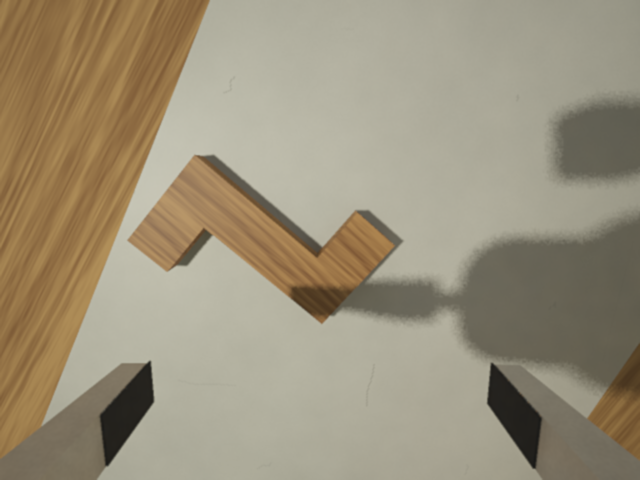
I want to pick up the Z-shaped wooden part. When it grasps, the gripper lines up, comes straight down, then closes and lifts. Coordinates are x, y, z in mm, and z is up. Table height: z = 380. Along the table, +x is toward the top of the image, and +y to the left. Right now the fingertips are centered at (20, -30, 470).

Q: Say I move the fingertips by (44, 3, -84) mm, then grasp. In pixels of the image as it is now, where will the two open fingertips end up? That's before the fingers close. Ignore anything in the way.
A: (215, 201) and (413, 202)

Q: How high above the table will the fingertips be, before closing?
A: 5 mm

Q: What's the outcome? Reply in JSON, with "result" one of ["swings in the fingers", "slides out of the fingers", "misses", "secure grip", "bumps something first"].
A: {"result": "bumps something first"}

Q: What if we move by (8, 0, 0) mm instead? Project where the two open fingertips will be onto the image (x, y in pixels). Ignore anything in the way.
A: (150, 355) and (490, 357)

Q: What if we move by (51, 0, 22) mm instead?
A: (85, 211) and (555, 213)

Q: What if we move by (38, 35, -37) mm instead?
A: (91, 230) and (355, 231)

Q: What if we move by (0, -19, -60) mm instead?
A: (255, 307) and (473, 308)

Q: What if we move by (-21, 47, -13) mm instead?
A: (35, 417) and (324, 418)

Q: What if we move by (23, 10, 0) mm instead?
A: (109, 303) and (458, 305)

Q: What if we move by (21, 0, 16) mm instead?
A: (115, 337) and (526, 339)
